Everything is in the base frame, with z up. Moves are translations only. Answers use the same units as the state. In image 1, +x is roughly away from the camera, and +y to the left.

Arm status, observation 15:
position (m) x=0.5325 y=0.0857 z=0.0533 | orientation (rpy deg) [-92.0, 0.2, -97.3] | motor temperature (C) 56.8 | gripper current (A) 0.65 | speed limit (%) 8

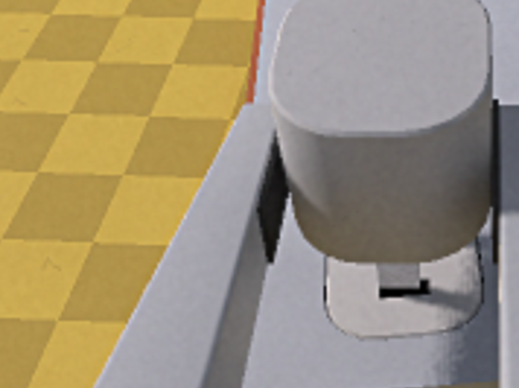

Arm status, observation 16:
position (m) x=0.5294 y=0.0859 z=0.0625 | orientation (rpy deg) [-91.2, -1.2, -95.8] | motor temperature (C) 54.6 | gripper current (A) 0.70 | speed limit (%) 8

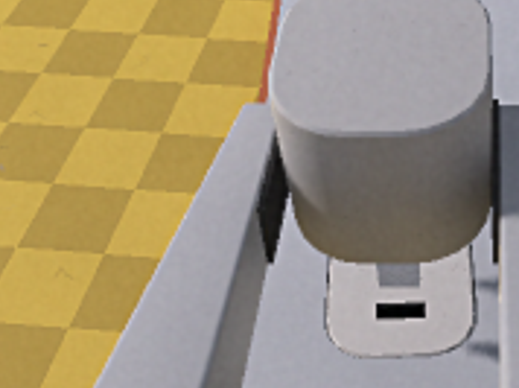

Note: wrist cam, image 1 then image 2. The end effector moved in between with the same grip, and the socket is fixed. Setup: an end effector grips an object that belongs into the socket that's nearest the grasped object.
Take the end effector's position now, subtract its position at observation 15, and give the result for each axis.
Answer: x=-0.0031 y=0.0002 z=0.0092
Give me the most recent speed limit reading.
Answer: 8%
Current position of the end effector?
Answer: x=0.5294 y=0.0859 z=0.0625
